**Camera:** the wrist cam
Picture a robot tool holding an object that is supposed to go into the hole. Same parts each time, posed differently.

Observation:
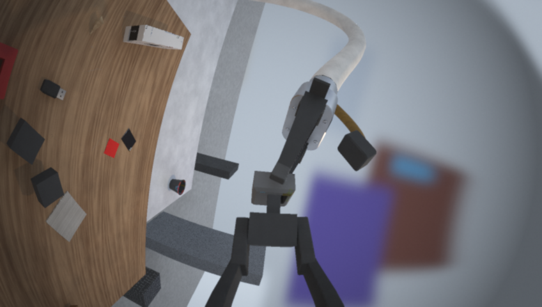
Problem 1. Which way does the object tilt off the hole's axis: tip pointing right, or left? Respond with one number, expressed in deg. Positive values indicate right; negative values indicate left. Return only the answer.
1.9
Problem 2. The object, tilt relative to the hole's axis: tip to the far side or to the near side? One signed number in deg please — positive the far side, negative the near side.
-7.4
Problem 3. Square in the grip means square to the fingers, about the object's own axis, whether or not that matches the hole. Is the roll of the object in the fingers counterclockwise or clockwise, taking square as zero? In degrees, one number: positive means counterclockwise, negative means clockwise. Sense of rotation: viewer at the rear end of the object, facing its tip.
0.3

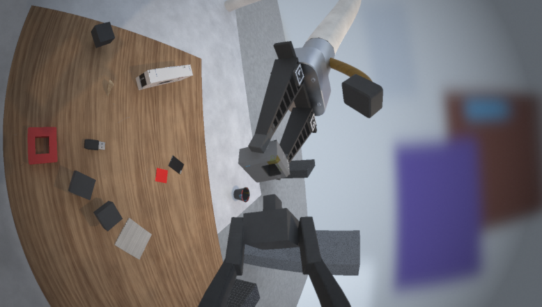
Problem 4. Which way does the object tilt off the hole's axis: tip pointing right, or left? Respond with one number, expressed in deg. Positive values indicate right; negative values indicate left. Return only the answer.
0.0
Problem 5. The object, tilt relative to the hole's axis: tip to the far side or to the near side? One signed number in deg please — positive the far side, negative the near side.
0.0
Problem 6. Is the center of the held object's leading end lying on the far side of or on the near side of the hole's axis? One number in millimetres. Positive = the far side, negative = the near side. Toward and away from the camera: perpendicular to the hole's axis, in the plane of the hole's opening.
-0.3
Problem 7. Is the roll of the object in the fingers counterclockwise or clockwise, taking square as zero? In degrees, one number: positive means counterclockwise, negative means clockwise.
22.1

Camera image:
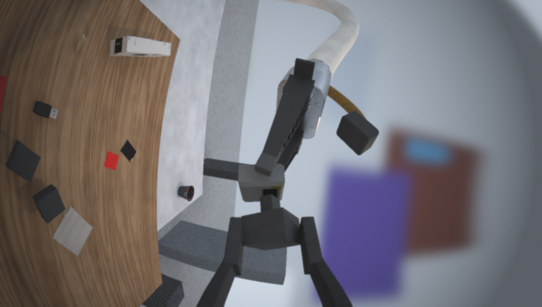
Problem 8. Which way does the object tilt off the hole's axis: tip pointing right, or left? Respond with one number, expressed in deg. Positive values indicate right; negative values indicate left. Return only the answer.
-2.6
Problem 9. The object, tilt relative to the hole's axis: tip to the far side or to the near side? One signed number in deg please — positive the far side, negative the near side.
-0.2
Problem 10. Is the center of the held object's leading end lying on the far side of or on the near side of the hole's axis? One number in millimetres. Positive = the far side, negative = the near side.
0.1
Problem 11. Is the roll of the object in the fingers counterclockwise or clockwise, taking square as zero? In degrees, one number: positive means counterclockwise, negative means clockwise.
26.6

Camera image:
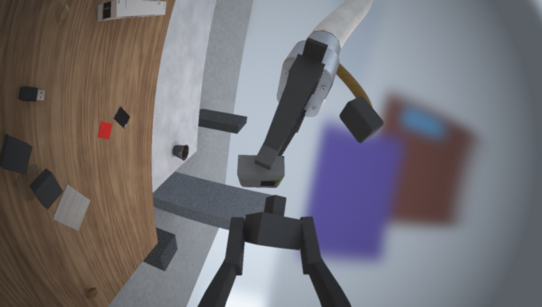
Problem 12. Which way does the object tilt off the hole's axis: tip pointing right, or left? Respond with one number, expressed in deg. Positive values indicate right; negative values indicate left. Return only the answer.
8.3
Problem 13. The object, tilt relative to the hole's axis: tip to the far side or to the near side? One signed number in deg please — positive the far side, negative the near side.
4.3
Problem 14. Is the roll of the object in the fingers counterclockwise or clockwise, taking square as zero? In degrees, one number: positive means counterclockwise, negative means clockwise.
-23.5

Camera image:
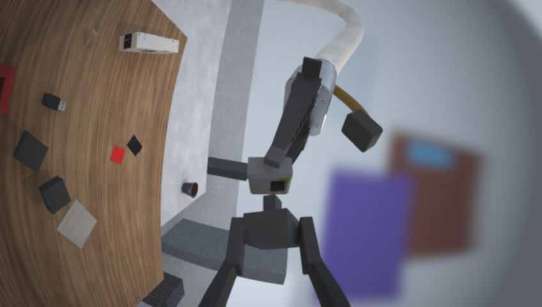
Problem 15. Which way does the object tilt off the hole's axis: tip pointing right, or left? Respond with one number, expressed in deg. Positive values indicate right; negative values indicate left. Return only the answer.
0.0
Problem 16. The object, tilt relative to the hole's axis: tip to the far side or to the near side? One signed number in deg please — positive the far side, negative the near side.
0.0
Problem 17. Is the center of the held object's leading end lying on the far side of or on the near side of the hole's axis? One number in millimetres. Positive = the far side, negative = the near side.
-1.1
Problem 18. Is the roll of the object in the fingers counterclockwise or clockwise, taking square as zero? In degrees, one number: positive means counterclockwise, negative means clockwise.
21.5

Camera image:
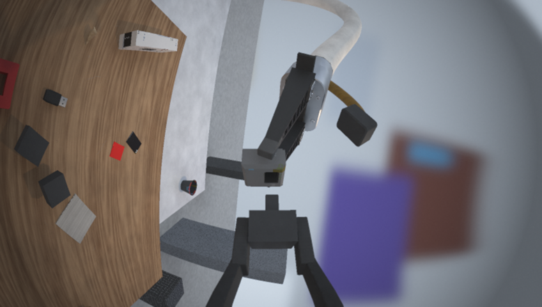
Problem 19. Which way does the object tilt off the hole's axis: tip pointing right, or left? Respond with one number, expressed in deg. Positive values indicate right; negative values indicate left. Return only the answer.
0.0
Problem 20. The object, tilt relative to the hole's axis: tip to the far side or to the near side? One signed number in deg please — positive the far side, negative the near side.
0.0
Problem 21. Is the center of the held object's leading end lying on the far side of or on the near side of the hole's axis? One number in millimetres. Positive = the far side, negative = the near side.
0.0
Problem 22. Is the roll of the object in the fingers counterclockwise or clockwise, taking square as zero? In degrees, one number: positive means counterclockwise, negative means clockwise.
0.0
